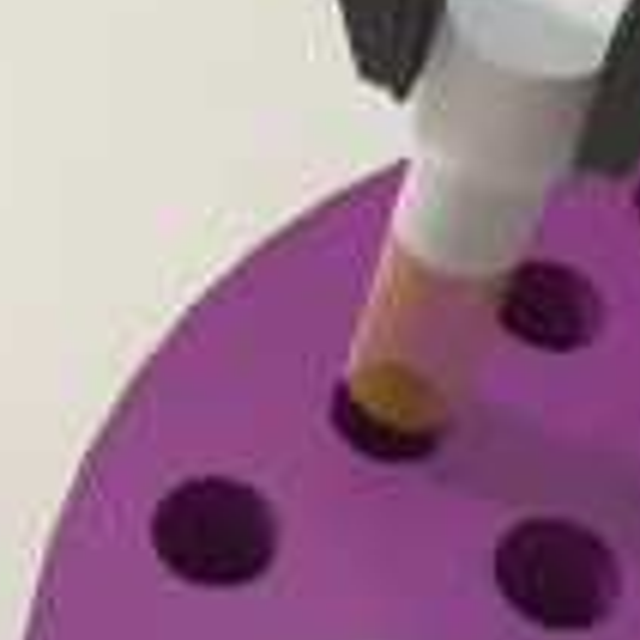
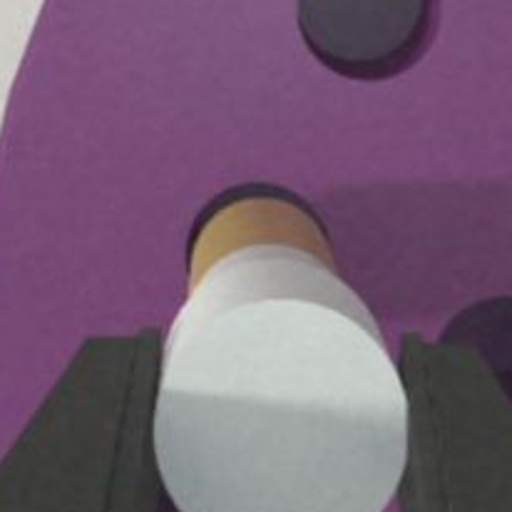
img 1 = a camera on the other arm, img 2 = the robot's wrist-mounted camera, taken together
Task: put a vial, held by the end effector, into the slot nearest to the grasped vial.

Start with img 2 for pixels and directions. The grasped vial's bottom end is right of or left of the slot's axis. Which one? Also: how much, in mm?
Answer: 0.5 mm right
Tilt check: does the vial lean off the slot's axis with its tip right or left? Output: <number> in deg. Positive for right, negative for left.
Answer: -2
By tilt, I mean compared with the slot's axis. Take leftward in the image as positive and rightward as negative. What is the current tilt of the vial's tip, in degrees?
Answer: 2°
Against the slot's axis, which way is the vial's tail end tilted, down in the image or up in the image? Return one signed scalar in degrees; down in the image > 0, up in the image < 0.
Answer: -1
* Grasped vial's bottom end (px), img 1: [402, 385]
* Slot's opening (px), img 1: [391, 412]
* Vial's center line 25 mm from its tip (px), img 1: [452, 246]
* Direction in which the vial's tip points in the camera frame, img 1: [-0.10, 0.58, 0.81]
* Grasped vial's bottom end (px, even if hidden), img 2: [261, 267]
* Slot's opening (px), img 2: [257, 255]
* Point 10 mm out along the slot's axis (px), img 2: [256, 276]
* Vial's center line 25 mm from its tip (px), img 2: [268, 321]
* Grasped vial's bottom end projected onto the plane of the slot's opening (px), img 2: [262, 255]
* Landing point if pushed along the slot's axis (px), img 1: [394, 413]
